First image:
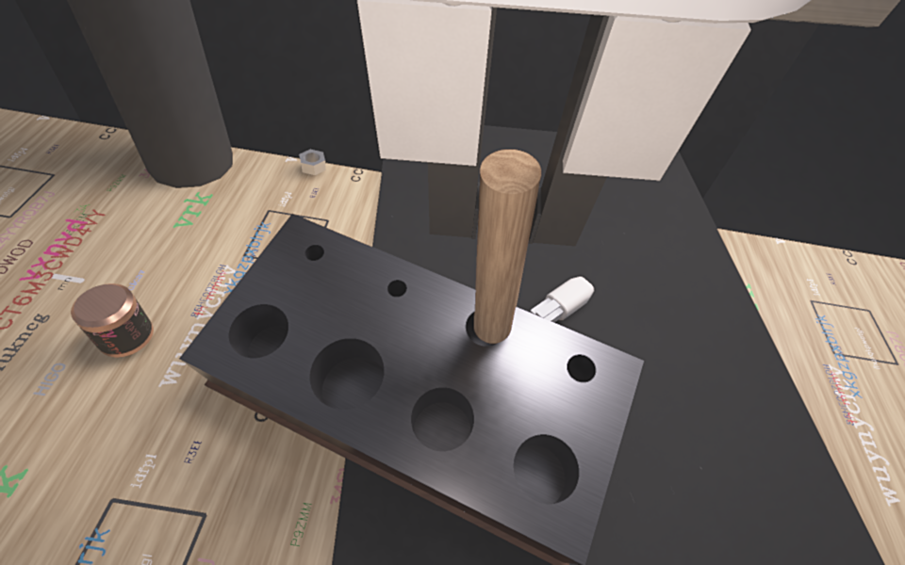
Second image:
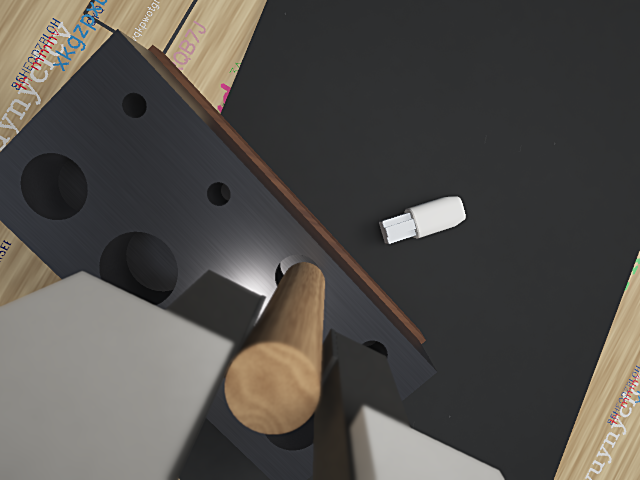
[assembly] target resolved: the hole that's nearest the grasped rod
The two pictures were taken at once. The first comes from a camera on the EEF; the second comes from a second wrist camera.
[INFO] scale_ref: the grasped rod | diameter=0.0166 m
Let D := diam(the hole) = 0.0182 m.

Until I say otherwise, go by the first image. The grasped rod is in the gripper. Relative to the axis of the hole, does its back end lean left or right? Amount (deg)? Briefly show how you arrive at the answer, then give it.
Tip at (492,326)
50 mm back along its center line: (500,262)
If it were straight, that would be at (507,268)
The difference has a component of 8.3 px left
At about 2.88 px/mm, that's 8.3 / 2.88 = 2.9 mm
Its back end leans asin(2.9 / 50) = 3° that way, so its tip points right
=> left, 3°
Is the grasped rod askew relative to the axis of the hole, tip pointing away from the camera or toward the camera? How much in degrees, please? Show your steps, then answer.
Tip at (492,326)
50 mm back along its center line: (500,262)
If it were straight, that would be at (507,268)
The difference has a component of 5.2 px away from the camera
At about 2.45 px/mm, that's 5.2 / 2.45 = 2.1 mm
Its back end leans asin(2.1 / 50) = 2° that way, so its tip points toward the camera
=> toward, 2°
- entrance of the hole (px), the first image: (485,326)
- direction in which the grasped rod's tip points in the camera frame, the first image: [0.02, 0.52, 0.85]
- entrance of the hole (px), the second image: (297,277)
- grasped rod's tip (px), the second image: (303,283)
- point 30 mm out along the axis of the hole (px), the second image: (293,300)
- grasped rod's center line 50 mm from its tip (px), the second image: (293,318)
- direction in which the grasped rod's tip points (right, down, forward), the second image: [0.02, -0.10, 1.00]
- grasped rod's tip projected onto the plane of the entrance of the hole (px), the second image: (304,281)
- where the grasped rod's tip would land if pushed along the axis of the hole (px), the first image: (492,328)
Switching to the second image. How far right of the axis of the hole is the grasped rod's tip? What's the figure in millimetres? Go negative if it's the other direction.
2.4
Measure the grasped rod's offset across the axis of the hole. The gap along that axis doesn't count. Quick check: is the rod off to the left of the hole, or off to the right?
It's off to the right.
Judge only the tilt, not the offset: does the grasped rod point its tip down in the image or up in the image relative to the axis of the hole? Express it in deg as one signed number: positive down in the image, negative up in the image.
4
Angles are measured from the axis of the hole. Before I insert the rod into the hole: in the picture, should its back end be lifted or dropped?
Dropped
